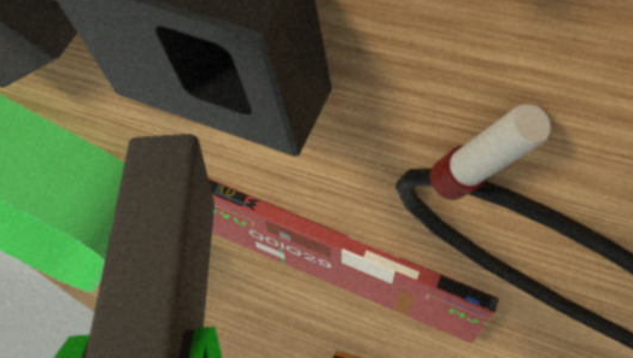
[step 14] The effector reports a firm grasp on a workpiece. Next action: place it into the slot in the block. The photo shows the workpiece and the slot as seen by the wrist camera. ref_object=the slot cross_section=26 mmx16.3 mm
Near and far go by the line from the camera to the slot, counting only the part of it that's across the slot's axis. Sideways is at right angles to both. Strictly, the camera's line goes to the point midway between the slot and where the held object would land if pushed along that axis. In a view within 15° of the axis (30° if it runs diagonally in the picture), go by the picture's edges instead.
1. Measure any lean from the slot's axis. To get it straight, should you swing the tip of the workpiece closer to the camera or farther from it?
closer

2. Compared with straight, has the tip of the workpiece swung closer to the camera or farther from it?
farther

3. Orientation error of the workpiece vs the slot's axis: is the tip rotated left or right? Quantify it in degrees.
17 degrees left

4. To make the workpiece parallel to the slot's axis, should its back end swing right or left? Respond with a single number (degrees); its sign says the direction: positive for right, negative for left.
-17

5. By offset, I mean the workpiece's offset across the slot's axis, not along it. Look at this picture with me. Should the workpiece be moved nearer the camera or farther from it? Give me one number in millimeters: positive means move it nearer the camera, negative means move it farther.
+8.5 mm

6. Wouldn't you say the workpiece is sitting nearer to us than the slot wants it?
No

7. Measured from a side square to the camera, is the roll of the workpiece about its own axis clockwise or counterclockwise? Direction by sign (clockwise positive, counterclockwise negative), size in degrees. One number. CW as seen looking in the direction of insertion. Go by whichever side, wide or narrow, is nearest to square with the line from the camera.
-16
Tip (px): x=173, y=172
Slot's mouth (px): x=205, y=73
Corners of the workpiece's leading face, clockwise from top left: x=130, y=137, x=195, y=133, x=213, y=205, x=154, y=208
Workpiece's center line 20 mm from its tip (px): x=161, y=261
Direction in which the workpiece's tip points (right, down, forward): [-0.05, -0.68, 0.73]

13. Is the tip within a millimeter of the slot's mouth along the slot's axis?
No
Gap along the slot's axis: 17.8 mm
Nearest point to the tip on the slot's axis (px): x=159, y=150
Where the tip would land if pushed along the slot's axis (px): x=216, y=98
